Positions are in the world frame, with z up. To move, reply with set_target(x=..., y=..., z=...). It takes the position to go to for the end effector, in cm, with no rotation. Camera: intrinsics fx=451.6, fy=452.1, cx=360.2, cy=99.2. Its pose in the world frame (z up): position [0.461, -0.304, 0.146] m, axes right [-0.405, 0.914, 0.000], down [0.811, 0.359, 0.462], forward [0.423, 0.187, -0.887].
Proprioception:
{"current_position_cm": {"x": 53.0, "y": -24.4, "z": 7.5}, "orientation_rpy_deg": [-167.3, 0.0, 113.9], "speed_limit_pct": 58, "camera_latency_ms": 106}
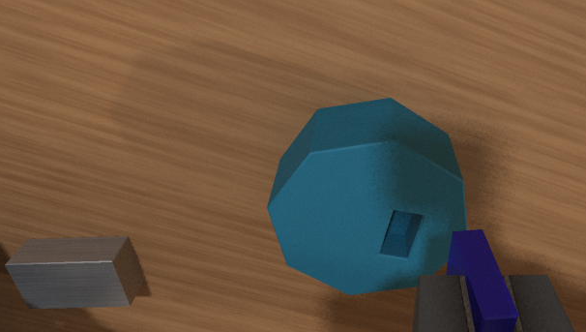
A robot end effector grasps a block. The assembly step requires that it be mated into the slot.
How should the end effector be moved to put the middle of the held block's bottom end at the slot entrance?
set_target(x=56.6, y=-23.9, z=3.3)
